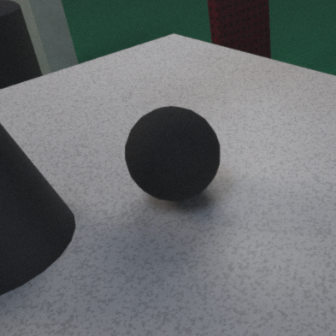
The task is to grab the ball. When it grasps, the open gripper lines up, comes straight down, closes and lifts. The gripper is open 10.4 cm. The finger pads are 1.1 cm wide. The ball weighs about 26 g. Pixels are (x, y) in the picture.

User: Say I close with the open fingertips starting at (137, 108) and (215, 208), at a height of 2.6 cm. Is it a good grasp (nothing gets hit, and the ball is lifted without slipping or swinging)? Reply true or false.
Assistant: true
